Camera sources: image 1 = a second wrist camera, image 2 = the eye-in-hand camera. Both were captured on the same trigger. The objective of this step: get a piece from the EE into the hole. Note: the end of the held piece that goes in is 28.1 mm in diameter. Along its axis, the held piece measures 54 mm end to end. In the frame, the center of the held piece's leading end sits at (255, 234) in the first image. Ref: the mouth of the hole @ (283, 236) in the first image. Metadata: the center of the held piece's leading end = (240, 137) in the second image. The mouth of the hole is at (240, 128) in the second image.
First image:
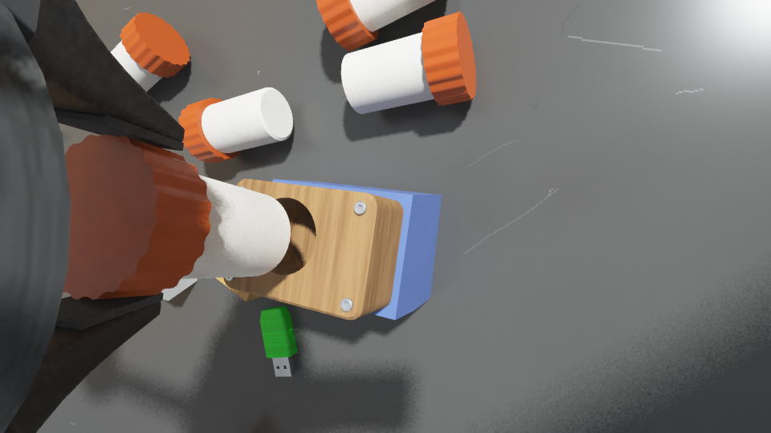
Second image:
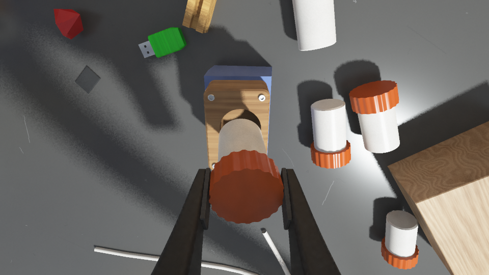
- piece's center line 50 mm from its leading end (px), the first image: (112, 216)
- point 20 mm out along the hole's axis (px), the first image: (243, 235)
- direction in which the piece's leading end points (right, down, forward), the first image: [0.30, 0.12, 0.95]
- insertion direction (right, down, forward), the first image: [0.40, 0.05, 0.92]
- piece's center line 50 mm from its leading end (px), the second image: (246, 191)
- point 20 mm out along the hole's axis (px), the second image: (239, 141)
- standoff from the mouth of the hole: 14 mm
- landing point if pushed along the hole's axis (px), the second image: (240, 128)
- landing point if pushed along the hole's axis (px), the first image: (283, 235)
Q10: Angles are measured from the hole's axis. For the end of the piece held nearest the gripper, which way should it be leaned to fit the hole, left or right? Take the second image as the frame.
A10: left
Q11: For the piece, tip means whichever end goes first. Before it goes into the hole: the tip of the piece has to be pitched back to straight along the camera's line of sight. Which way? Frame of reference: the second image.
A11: Away from the lens
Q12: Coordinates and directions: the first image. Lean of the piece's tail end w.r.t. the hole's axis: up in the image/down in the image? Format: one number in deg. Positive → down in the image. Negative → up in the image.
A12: -4
